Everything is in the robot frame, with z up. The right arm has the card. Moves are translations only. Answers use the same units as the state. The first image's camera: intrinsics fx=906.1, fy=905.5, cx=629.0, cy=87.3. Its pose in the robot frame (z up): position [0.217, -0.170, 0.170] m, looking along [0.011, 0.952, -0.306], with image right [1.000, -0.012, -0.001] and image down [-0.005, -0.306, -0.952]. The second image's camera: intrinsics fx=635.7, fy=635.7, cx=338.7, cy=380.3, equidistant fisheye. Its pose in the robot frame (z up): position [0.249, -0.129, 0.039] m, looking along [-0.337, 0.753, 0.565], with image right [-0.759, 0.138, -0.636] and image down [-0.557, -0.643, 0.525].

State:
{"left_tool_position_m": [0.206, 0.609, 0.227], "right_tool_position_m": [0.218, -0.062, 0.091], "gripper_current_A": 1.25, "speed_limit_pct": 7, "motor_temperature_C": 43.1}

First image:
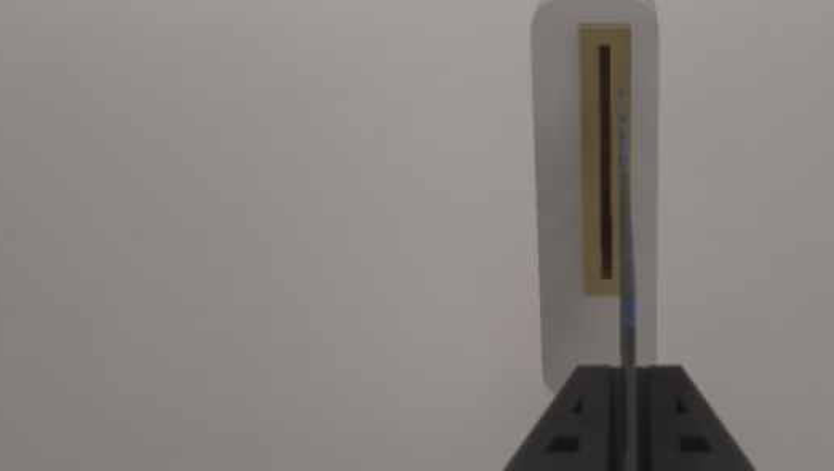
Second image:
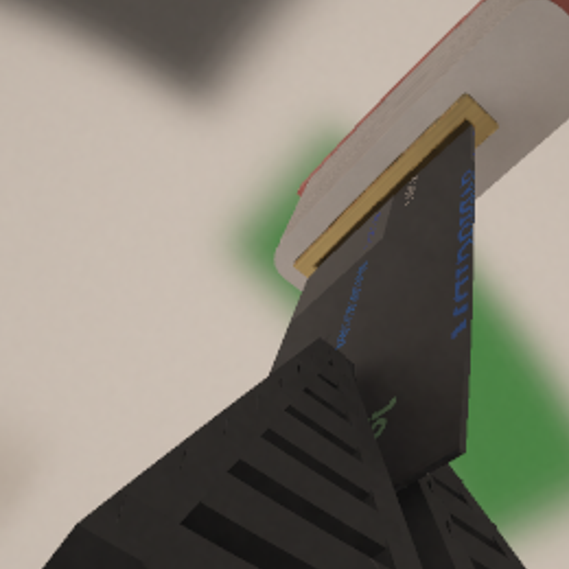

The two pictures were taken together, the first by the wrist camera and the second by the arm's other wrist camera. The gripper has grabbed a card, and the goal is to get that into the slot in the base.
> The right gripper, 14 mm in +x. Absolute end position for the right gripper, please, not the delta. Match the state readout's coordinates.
[0.232, -0.062, 0.091]
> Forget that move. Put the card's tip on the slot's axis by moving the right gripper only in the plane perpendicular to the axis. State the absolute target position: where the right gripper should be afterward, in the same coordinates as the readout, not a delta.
[0.215, -0.062, 0.095]
